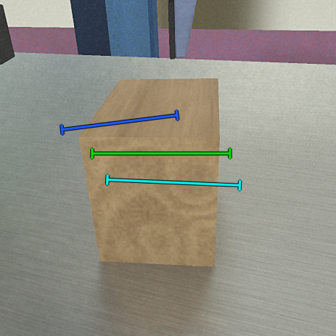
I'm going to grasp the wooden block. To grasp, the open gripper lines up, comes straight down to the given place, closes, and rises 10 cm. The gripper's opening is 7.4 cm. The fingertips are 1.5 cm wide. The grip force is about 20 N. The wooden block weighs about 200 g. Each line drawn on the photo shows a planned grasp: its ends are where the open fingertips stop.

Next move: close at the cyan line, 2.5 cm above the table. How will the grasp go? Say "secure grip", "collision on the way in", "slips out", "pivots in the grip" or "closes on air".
secure grip
